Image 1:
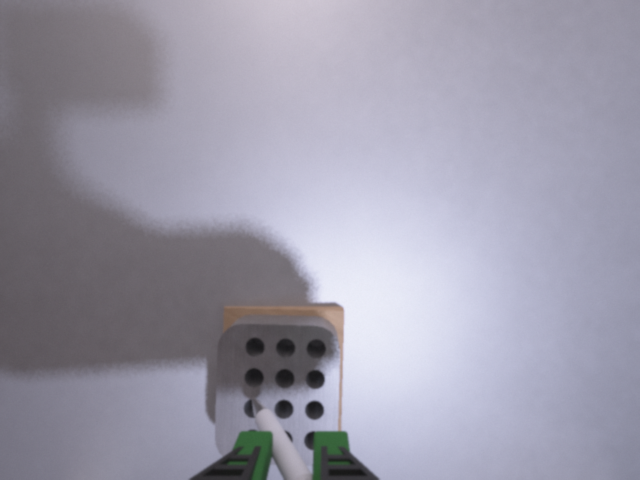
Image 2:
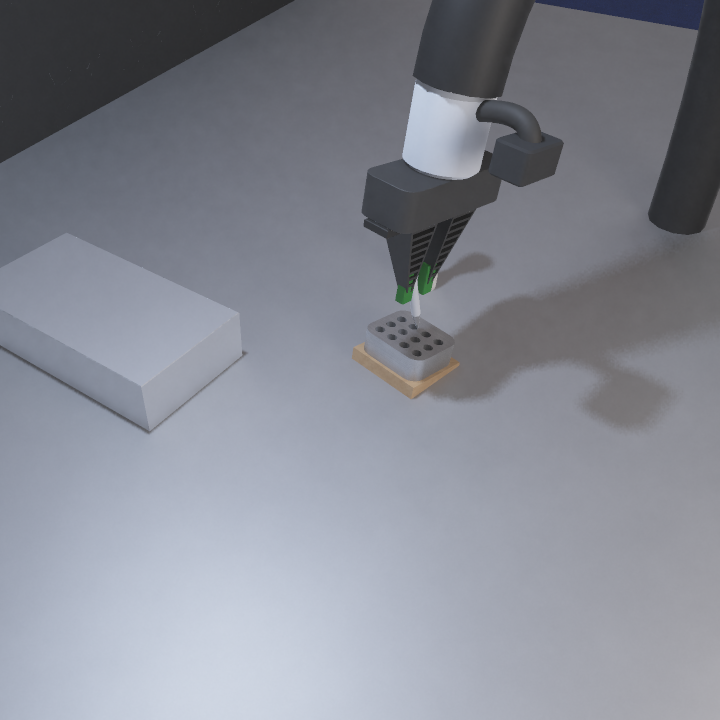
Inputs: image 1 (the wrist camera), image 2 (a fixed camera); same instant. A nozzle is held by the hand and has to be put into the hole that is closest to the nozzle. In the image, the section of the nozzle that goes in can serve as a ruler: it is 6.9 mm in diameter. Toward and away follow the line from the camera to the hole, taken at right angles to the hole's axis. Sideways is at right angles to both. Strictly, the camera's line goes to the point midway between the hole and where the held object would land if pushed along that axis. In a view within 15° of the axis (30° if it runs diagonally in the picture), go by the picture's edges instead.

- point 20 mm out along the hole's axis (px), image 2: [418, 306]
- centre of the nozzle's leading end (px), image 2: [417, 328]

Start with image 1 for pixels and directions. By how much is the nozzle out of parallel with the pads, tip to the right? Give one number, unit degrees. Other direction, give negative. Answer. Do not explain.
-23
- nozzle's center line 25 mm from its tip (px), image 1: [267, 424]

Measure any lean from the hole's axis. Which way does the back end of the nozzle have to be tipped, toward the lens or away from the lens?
Away from the lens
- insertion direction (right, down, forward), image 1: [0.00, 0.00, 1.00]

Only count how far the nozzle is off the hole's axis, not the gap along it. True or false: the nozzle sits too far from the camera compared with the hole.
False

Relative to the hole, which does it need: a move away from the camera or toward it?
away
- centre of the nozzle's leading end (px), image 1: [253, 398]
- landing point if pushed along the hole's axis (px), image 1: [253, 398]
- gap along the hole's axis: 0 mm
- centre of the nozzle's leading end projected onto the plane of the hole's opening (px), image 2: [417, 329]

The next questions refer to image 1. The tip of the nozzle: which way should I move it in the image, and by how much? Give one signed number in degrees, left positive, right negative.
-21°

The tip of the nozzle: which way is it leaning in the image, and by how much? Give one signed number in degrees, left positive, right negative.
21°
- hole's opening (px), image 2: [413, 326]
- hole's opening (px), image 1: [253, 408]
